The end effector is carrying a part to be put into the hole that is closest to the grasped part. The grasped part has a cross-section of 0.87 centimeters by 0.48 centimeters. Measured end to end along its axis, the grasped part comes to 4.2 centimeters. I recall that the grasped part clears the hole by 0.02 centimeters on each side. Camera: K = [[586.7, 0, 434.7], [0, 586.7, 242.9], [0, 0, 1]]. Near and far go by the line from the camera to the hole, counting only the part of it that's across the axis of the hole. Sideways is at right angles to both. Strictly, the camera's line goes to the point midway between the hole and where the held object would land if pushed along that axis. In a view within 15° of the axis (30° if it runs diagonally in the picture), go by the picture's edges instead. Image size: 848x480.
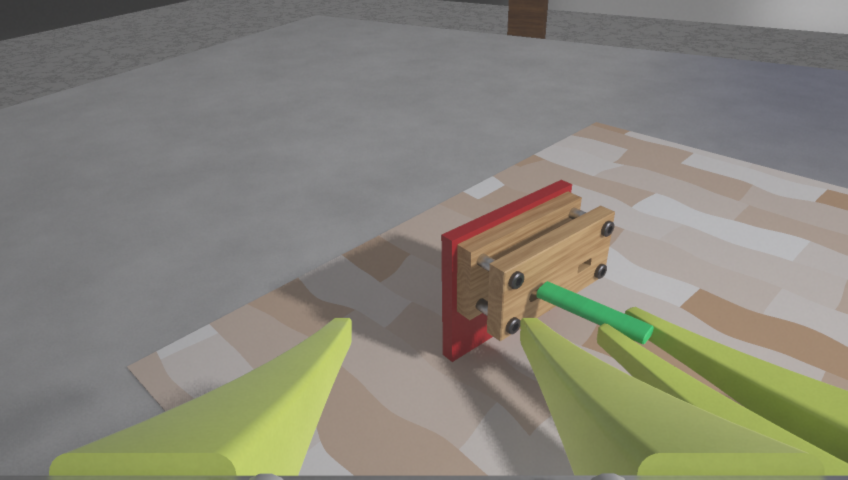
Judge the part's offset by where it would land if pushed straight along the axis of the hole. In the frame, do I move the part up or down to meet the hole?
down
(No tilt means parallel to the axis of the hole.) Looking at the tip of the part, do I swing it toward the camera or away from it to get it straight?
Away
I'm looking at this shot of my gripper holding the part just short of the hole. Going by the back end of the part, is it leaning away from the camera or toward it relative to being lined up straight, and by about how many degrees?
Away from the camera, 7°
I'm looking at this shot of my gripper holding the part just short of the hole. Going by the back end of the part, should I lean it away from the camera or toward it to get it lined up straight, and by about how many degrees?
Toward the camera, 7°
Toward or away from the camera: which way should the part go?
Away from the camera
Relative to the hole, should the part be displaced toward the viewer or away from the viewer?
Away from the viewer
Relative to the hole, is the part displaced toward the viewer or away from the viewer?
Toward the viewer
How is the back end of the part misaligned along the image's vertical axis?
Tilted up
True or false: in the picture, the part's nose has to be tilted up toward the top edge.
True
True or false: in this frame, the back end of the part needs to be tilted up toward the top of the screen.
False
